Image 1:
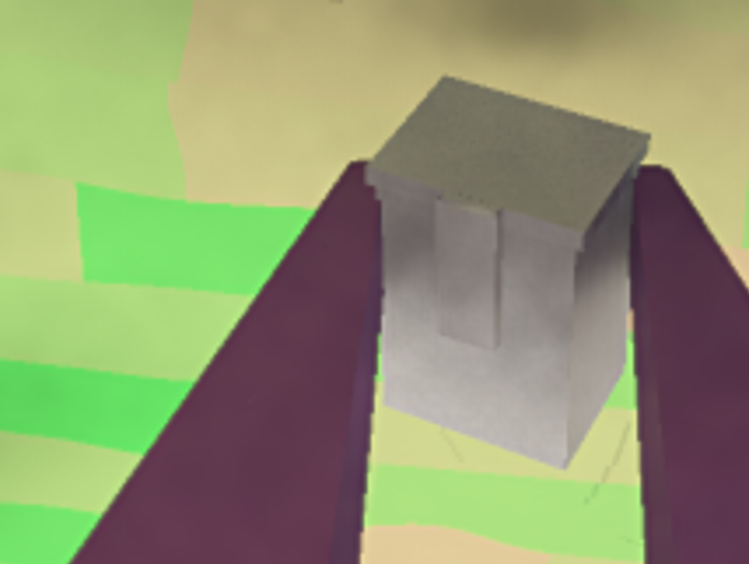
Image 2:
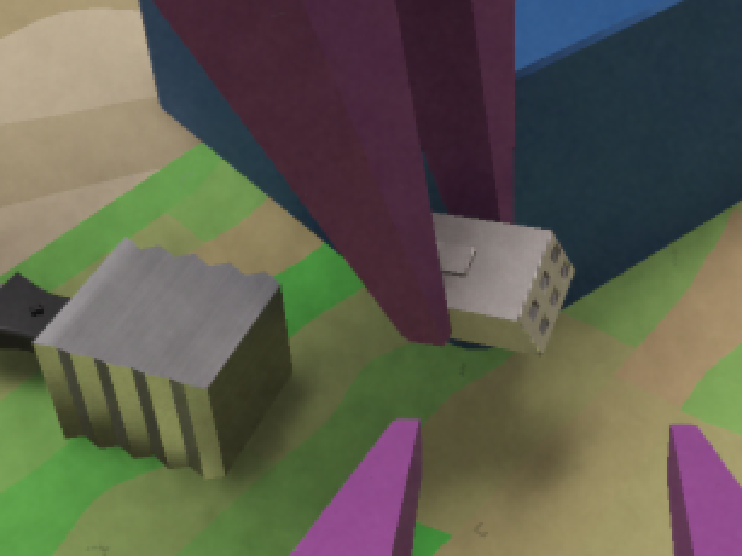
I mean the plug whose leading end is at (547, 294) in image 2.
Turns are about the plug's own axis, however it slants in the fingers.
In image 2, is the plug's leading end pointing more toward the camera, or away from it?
Toward
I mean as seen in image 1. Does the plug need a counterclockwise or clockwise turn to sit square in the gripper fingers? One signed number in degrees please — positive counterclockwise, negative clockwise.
24
